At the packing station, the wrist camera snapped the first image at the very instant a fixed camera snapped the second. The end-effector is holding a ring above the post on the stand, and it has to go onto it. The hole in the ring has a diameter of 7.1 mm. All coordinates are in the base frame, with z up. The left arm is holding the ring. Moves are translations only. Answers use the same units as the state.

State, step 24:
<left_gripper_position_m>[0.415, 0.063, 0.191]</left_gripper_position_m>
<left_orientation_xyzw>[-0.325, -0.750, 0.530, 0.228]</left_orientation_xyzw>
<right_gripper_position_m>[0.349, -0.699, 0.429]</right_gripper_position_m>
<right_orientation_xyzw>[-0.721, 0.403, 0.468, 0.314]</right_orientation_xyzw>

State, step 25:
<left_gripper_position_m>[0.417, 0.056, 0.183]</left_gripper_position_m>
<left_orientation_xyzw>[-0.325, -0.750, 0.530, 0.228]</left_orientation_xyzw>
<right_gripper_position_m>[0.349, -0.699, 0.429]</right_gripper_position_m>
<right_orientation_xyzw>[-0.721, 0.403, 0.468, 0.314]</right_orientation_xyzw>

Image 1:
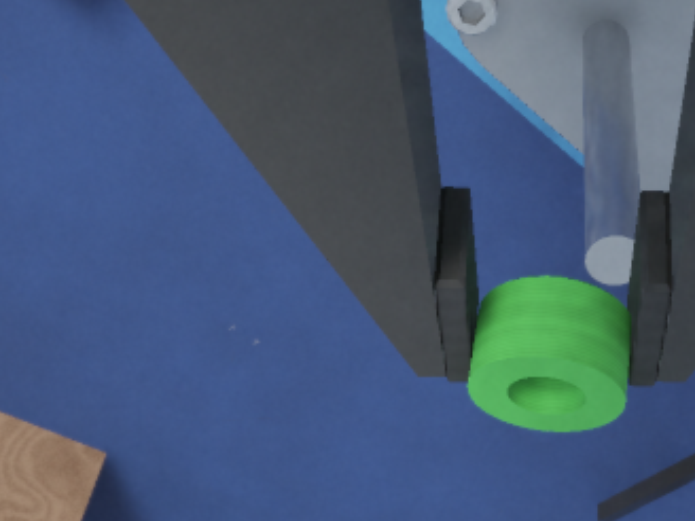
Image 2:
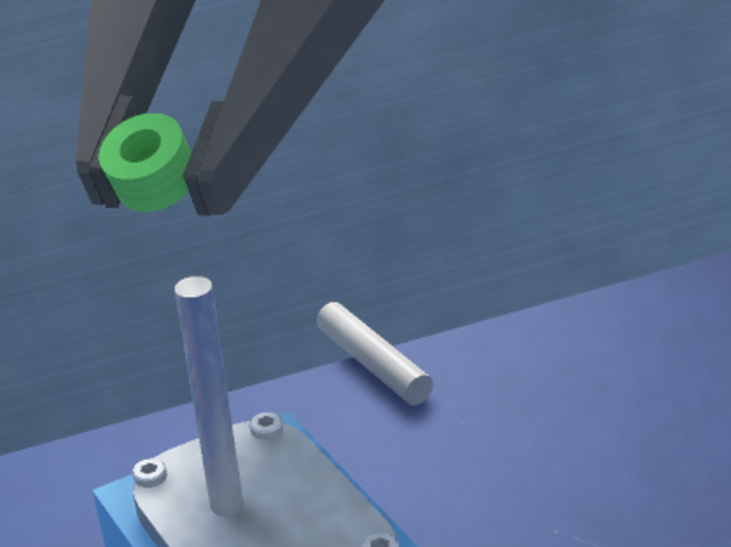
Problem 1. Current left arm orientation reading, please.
[-0.325, -0.750, 0.530, 0.228]
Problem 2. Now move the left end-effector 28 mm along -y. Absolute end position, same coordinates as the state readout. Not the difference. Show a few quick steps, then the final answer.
Now at [0.417, 0.056, 0.183]
Move by [0.000, -0.028, 0.000]
x: 0.417 + 0.000 = 0.417
y: 0.056 - 0.028 = 0.028
z: 0.183 + 0.000 = 0.183
So: [0.417, 0.028, 0.183]
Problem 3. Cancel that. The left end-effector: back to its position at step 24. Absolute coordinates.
[0.415, 0.063, 0.191]
